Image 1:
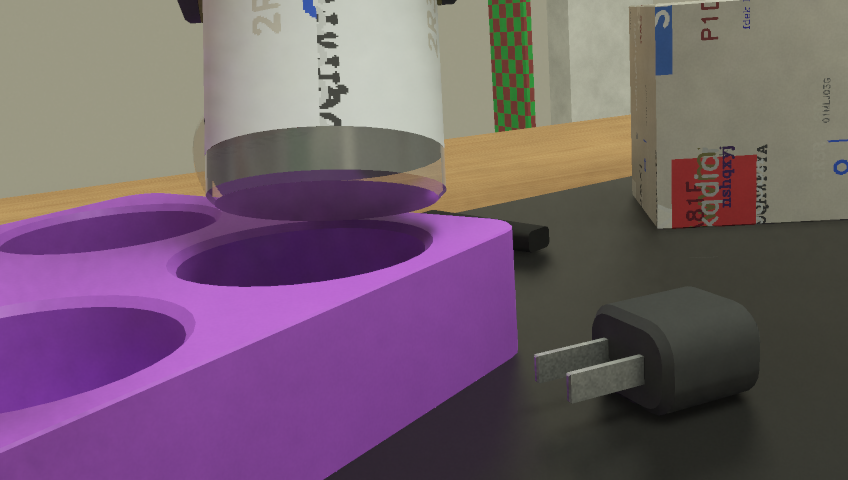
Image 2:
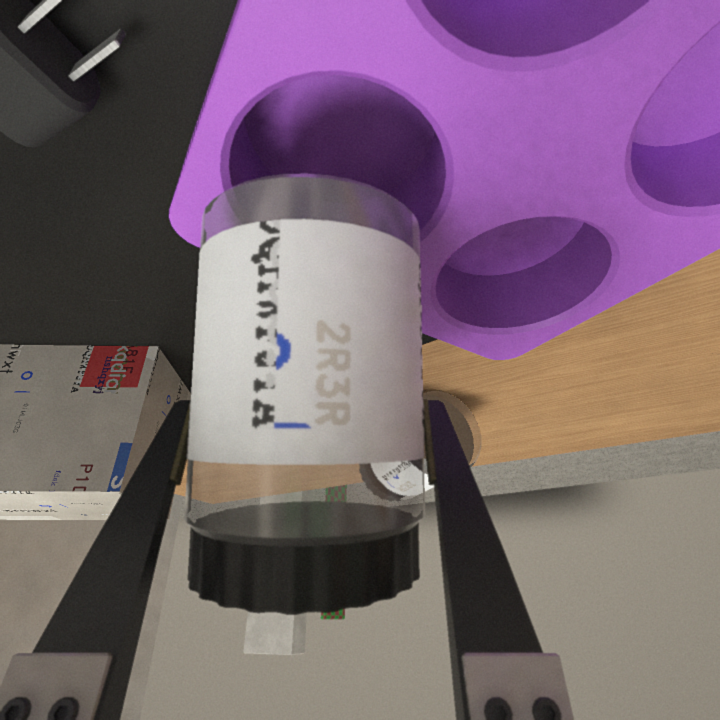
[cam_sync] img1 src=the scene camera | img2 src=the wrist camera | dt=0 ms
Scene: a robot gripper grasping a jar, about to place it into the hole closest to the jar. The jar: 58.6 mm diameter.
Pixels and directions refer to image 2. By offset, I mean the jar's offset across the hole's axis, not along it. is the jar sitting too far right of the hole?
no

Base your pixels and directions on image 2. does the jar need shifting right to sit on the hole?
yes

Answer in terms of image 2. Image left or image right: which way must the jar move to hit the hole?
Image right

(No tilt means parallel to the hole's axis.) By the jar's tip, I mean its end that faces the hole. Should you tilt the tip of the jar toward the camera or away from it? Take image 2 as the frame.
away

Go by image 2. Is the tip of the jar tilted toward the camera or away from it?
toward

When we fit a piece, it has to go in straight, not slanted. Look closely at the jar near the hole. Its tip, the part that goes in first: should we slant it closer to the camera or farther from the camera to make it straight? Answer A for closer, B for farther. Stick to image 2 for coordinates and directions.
B

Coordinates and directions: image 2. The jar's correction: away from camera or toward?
Toward the camera.

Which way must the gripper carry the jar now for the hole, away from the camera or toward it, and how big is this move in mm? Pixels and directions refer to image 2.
Toward the camera, 5 mm.

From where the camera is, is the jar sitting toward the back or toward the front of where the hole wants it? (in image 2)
back

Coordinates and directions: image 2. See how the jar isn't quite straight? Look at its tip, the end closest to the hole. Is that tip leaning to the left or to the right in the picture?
Left
